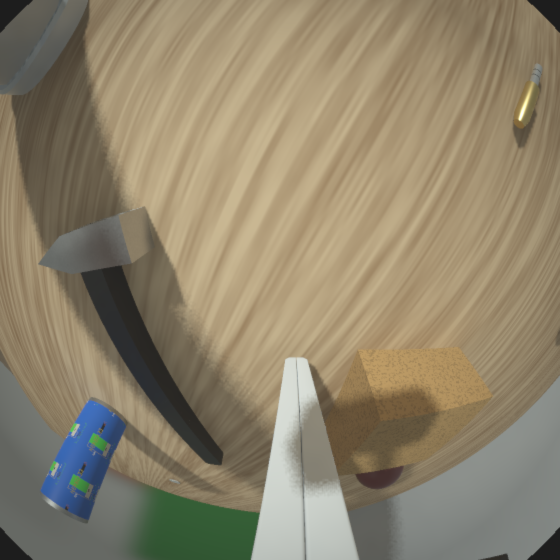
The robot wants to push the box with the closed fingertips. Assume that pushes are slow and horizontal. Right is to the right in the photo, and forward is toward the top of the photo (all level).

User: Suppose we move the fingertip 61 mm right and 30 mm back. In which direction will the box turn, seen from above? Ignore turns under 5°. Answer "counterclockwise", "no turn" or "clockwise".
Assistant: clockwise
